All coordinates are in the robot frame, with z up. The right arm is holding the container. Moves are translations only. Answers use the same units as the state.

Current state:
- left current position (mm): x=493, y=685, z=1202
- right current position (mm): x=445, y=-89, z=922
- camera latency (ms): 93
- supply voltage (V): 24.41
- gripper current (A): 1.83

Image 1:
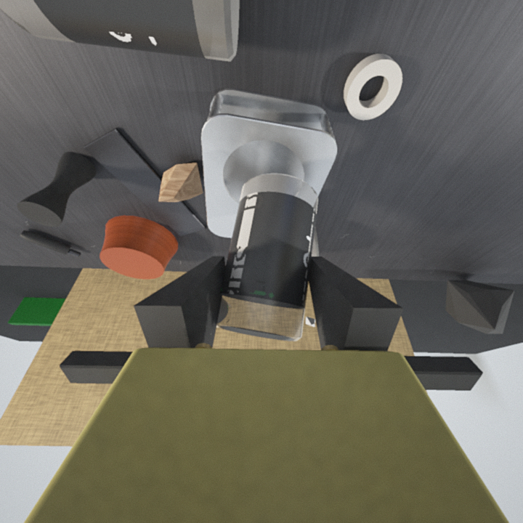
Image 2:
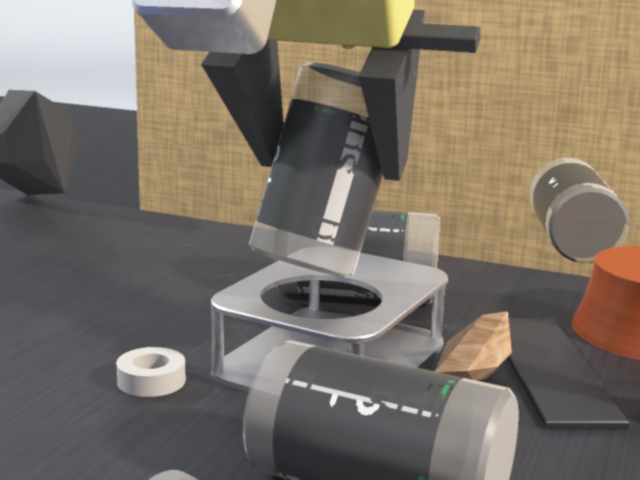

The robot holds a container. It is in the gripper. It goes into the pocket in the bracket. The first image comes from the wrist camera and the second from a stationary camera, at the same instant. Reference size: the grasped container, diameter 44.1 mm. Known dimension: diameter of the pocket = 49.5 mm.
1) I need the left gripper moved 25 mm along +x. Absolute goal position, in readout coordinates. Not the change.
x=518, y=685, z=1202
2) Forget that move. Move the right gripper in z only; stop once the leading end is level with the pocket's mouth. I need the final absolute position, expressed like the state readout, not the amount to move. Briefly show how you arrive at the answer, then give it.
Now at x=445, y=-89, z=922
Move by x=0, y=0, z=-12
x: 445 + 0 = 445
y: -89 + 0 = -89
z: 922 - 12 = 910
So: x=445, y=-89, z=910
